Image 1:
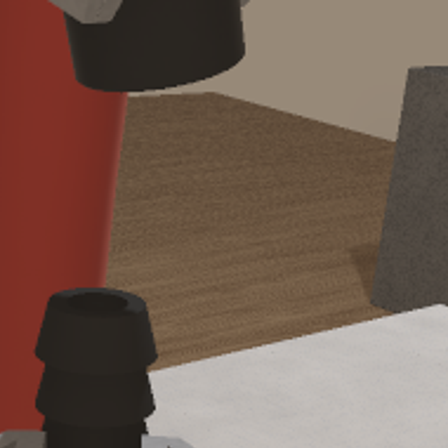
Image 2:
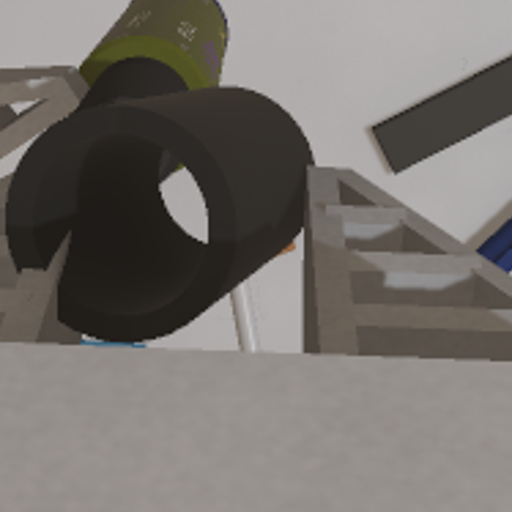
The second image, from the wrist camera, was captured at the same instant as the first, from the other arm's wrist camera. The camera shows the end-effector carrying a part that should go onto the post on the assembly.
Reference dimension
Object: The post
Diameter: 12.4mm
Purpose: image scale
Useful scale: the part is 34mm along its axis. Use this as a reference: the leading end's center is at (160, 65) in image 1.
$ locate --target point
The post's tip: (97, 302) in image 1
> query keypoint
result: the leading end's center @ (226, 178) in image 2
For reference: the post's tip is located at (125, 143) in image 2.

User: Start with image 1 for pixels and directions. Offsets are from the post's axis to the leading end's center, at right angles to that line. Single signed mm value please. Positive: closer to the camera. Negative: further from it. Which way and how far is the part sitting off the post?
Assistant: -10
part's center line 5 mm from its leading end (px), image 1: (152, 11)
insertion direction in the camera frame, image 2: [-0.06, -0.32, 0.95]
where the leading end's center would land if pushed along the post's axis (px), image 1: (152, 276)
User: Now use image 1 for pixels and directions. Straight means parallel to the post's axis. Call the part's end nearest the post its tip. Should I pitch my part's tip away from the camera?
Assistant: No.
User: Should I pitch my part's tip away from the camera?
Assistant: No.
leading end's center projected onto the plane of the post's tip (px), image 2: (230, 137)
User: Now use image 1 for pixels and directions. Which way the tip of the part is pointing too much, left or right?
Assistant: It points too much to the right.
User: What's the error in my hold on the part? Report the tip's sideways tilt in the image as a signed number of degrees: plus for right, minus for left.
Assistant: 11°
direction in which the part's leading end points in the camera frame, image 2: [0.14, -0.21, 0.97]
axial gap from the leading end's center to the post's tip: 21 mm
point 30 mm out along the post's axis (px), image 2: (96, 207)
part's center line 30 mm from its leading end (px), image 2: (135, 218)
